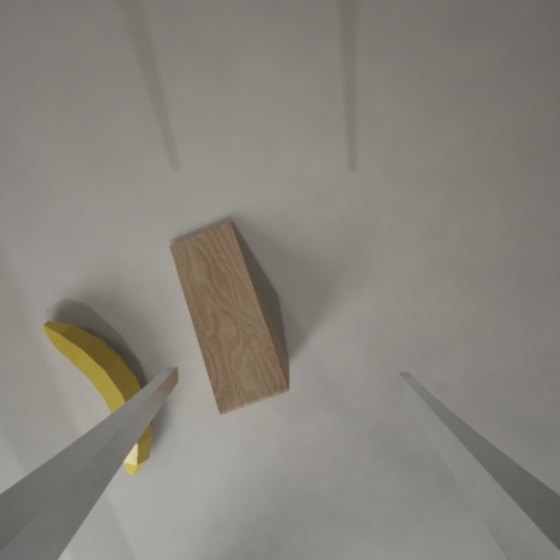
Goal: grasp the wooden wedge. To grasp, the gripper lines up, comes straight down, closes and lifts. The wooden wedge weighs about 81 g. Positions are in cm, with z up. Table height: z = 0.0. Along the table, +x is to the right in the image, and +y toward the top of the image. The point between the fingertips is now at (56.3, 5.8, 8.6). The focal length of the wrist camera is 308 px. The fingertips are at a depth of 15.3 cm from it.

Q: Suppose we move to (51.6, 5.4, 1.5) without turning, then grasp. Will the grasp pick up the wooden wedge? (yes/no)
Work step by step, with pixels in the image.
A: Open fingertips: (148, 334) and (296, 337)
Their height above the table: 1.5 cm
Way in: clear.
The fingers overlap it by 2.0 cm from their tips.
Width at the pads: 5.4 cm
Once gripped, the pads press on it about 20° from head-on.
Weight: about 81 g
Center of mass: (237, 331), 0.4 cm horizontally from the middle of where it's gripped
The pads can hold that.
Answer: yes

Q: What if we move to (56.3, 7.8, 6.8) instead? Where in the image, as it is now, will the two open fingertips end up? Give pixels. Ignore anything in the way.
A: (187, 323) and (387, 326)

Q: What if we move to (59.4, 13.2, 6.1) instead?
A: (244, 224) and (445, 226)
